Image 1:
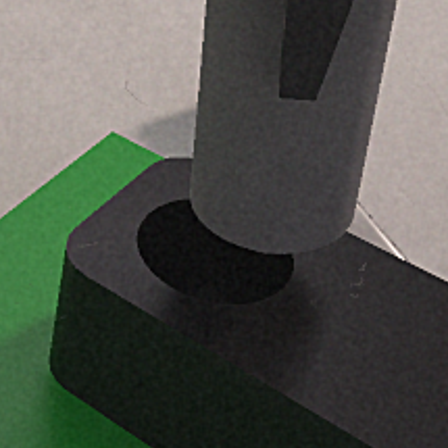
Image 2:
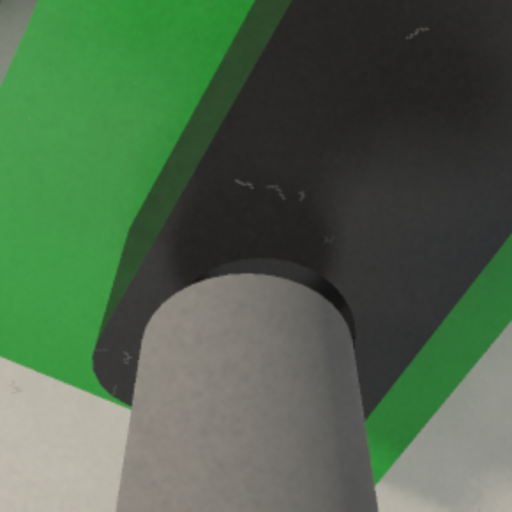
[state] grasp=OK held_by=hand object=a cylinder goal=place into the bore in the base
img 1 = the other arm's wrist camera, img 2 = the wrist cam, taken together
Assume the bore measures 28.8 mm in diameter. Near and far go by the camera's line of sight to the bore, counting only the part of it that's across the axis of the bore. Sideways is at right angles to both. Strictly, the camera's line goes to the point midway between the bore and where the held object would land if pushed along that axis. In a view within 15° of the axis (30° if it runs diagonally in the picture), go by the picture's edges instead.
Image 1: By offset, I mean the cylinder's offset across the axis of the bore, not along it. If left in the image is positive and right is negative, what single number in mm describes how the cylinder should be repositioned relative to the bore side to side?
+7.5 mm

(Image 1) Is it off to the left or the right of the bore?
right

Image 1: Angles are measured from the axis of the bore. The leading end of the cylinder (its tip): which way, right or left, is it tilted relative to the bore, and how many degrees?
Right, 6°

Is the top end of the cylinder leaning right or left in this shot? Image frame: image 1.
Left.
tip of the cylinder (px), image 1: (269, 207)
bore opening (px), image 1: (214, 248)
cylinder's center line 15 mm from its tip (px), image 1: (278, 143)
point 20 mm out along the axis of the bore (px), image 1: (235, 167)
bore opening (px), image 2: (261, 337)
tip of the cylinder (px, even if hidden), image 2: (247, 343)
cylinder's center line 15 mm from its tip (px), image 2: (247, 438)
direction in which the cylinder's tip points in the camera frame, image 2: [0.00, -0.48, 0.88]
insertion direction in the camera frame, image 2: [0.02, -0.38, 0.92]
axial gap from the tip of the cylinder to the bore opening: 1.05 cm
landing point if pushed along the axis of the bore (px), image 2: (248, 294)
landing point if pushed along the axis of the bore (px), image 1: (257, 249)

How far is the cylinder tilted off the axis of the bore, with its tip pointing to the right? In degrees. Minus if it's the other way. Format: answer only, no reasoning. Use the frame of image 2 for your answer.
-1

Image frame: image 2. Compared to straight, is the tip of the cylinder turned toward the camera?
Yes

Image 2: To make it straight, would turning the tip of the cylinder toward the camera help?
No
